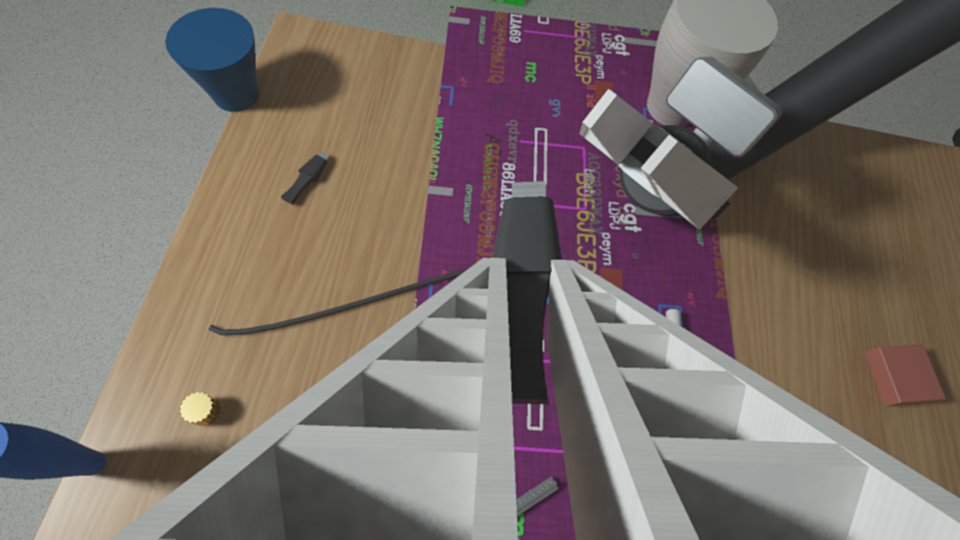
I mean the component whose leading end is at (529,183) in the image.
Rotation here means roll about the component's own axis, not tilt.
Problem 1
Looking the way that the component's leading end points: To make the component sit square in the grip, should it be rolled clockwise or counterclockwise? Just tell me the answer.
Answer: clockwise
